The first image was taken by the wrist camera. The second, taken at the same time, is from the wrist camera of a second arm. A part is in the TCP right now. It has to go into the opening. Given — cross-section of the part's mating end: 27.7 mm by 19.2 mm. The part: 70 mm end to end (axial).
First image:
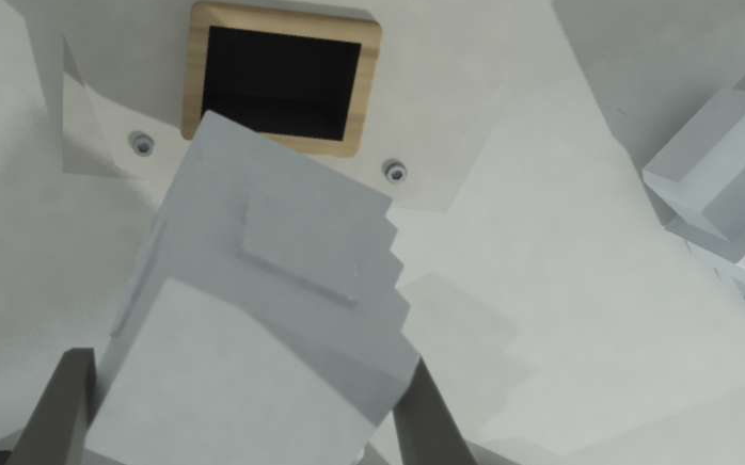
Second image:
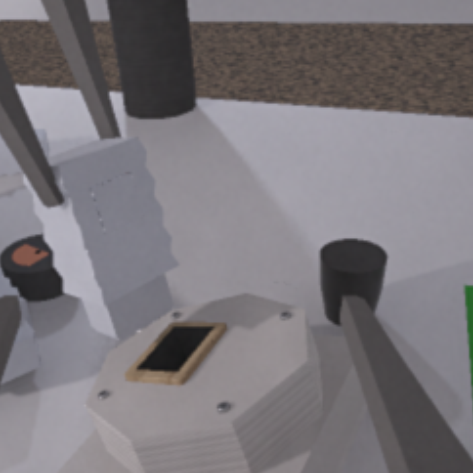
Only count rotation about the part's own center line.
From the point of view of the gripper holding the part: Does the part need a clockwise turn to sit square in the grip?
no

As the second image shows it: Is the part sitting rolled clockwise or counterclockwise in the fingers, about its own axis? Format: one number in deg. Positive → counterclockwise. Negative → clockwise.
-25

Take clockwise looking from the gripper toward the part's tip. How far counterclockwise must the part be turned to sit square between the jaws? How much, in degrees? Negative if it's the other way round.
25

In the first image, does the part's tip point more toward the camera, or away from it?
away

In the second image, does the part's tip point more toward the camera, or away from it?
away

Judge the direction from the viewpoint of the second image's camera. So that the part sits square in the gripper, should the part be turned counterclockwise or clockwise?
counterclockwise
